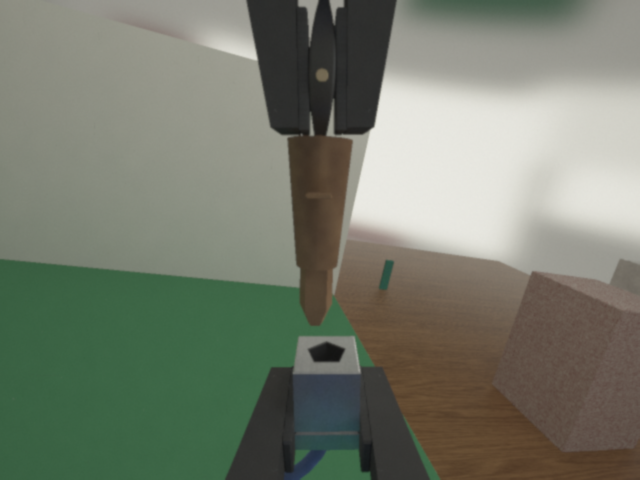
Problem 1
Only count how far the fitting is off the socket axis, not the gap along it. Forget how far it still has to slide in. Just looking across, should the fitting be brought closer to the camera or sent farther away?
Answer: farther away
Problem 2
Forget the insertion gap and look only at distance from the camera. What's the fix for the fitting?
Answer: Move it away from the camera.
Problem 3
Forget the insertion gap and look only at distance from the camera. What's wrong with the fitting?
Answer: Too close to the camera.
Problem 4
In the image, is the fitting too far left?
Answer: Yes
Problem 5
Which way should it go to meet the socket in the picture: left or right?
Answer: Right
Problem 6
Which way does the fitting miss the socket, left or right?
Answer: left
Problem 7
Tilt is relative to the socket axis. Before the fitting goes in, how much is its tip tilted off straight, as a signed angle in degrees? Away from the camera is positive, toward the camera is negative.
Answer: -2.4°
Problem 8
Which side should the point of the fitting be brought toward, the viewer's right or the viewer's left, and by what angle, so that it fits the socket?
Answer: The viewer's right, 2.2°
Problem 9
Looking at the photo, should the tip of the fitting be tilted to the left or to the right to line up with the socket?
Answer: To the right.
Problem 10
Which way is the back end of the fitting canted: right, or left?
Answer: It's canted right.
